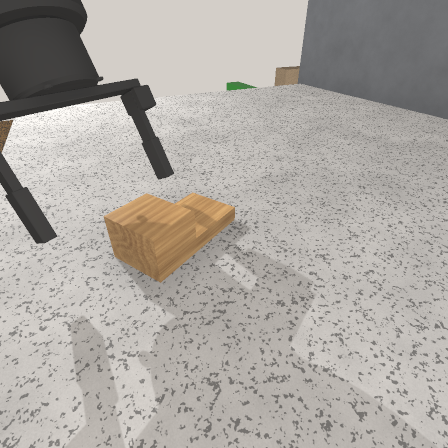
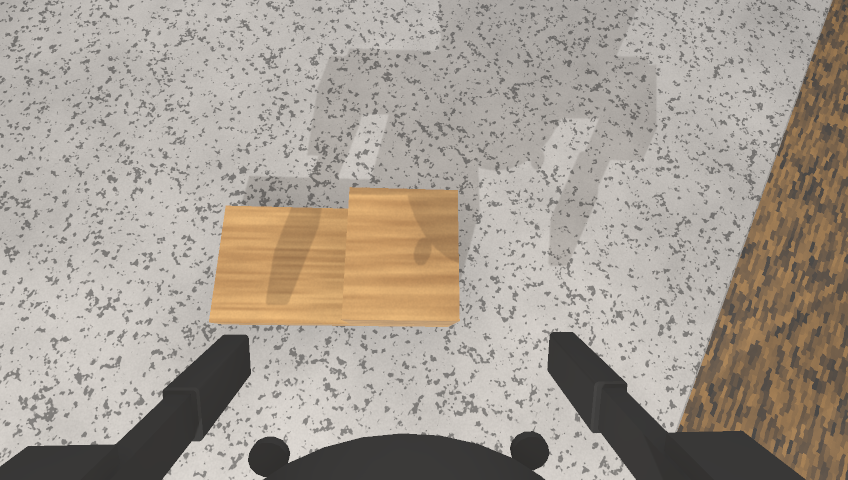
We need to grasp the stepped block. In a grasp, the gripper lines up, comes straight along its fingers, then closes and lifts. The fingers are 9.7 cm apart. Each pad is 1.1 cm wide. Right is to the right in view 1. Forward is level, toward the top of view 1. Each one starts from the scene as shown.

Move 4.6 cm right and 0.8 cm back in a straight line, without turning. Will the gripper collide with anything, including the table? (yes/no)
no

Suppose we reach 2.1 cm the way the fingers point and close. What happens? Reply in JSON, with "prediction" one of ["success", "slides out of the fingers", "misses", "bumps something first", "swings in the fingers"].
{"prediction": "success"}

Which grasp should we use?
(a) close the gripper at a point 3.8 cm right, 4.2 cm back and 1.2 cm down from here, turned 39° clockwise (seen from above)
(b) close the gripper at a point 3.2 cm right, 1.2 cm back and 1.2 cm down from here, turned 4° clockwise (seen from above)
(b)

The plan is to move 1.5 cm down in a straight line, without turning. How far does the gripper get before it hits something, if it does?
All the way

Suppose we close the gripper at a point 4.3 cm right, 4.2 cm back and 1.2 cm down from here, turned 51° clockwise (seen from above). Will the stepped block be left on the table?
Yes.

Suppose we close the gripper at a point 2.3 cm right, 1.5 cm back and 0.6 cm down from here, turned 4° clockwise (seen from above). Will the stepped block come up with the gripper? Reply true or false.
true

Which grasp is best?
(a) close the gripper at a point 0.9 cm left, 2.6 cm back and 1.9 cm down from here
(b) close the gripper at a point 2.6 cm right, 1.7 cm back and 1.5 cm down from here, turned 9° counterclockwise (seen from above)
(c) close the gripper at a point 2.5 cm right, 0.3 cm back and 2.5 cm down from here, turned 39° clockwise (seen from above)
(b)

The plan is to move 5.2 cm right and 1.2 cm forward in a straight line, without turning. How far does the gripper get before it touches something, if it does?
About 4.2 cm

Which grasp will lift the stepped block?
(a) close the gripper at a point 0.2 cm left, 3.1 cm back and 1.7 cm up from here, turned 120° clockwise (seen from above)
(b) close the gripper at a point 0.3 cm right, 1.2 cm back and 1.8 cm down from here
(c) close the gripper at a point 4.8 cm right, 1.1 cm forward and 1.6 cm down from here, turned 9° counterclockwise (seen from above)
(b)

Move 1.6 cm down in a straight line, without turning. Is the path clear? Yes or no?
Yes
